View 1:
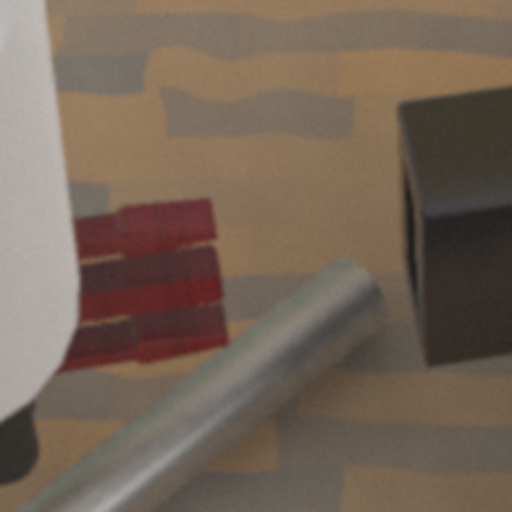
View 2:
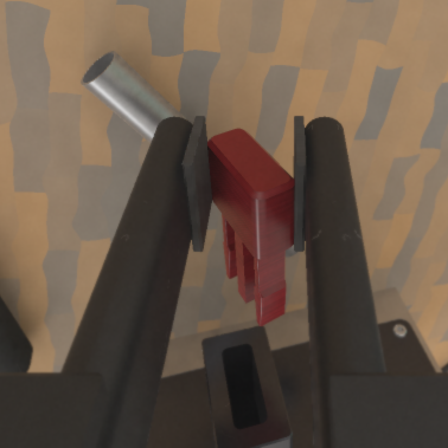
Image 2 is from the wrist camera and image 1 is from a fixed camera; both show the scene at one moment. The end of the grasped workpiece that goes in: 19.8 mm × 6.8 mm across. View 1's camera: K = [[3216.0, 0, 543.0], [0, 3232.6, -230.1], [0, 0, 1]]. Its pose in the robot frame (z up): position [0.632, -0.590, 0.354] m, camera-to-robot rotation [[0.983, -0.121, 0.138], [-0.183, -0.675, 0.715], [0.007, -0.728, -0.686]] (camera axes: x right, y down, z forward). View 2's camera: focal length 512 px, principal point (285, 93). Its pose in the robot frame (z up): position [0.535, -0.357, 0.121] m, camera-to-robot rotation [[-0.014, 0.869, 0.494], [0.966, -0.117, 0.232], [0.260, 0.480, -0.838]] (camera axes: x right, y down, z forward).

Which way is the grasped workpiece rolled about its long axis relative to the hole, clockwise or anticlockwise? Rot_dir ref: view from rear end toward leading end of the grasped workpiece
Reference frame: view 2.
Anticlockwise
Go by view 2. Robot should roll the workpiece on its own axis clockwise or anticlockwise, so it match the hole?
clockwise
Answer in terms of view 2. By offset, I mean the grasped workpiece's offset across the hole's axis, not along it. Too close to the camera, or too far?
Too far.
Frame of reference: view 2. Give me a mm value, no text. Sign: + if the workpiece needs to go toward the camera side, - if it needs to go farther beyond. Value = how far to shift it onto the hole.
8.5
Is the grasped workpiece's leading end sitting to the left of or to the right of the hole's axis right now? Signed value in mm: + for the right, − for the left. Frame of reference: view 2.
4.0
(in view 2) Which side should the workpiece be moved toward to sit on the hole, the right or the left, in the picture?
left
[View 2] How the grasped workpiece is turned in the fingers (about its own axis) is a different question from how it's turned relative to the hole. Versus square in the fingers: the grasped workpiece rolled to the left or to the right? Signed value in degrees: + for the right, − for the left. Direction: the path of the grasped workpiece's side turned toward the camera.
32
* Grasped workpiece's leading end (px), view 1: (220, 272)
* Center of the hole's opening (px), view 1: (411, 236)
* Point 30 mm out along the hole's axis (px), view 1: (164, 275)
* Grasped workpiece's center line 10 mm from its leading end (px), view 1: (139, 284)
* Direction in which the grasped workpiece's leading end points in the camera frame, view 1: [0.98, -0.13, 0.15]
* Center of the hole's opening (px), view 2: (243, 383)
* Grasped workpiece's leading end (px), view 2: (254, 293)
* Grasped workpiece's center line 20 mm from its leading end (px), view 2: (251, 233)
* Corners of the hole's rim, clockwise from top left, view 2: (220, 349), (250, 342), (269, 421), (234, 431)
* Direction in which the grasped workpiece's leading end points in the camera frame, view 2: [0.00, 0.87, 0.50]
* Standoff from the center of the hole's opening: 23.0 mm
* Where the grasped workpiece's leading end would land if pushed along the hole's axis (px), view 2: (257, 350)
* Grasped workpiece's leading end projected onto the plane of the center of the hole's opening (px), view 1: (405, 243)
